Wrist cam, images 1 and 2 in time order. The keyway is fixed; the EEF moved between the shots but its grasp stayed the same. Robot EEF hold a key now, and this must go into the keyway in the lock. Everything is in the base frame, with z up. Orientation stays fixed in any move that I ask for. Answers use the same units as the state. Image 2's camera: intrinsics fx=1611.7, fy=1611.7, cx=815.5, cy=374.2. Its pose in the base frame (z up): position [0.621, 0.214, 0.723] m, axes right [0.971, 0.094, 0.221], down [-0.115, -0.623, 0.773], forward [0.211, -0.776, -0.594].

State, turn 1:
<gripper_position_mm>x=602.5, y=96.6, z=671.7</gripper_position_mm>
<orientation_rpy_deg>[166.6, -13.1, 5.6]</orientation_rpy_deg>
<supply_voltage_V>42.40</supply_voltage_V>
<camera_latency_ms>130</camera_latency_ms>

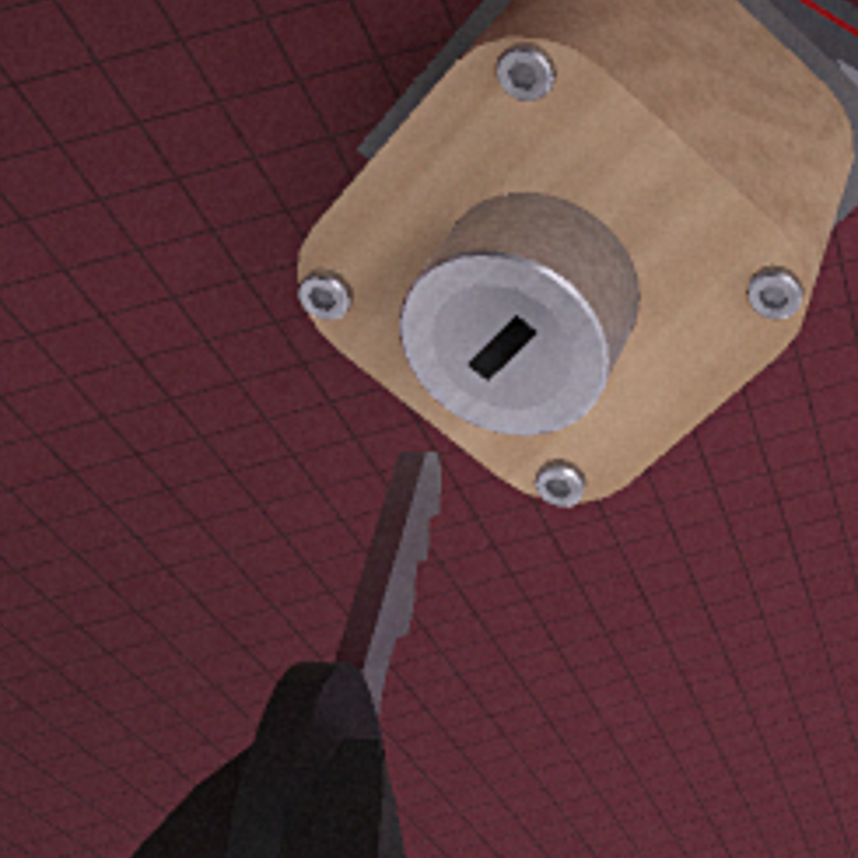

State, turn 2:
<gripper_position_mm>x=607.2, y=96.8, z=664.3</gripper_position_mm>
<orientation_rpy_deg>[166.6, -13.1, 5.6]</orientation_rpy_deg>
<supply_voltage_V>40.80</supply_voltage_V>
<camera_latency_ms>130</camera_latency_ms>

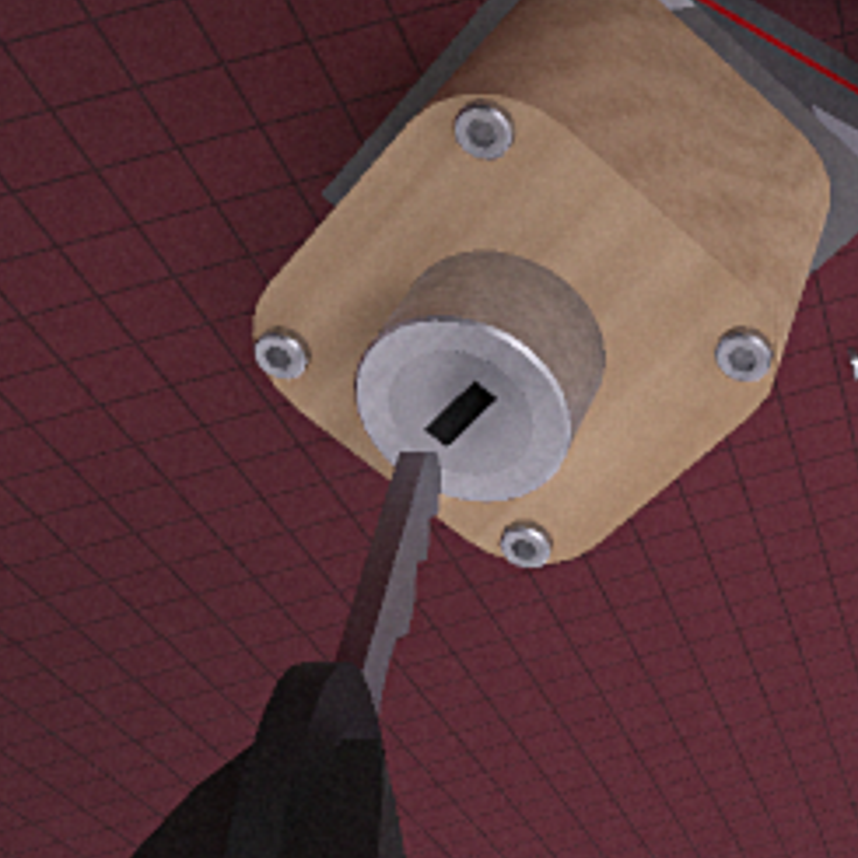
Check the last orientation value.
[166.6, -13.1, 5.6]

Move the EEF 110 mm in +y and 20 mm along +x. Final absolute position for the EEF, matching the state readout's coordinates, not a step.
x=627.2, y=206.8, z=664.3
